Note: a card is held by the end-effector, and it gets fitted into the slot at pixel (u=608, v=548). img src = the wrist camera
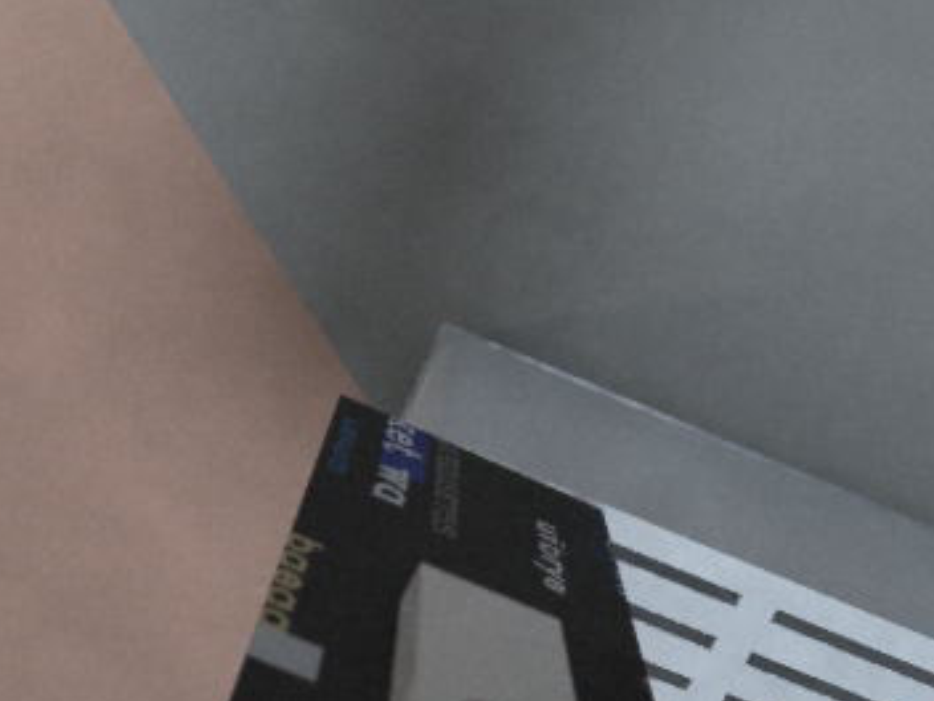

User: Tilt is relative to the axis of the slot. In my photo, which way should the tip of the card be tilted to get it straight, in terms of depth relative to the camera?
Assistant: Toward the camera
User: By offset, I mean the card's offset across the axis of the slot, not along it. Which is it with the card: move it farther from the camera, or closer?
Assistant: Move it farther from the camera, 23 mm.
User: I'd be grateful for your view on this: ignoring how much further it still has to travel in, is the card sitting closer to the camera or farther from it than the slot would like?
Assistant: closer
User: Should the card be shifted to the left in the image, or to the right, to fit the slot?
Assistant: It should be shifted to the right.
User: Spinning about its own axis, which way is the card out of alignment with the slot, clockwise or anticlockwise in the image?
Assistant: It's out clockwise.
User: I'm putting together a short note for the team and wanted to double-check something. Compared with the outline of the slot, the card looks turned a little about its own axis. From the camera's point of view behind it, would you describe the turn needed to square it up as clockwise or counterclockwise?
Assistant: Counterclockwise
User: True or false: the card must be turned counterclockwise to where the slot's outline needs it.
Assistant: True
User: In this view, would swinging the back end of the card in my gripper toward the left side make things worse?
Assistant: No
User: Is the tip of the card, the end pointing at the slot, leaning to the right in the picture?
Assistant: No
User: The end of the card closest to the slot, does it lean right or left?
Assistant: It leans left.
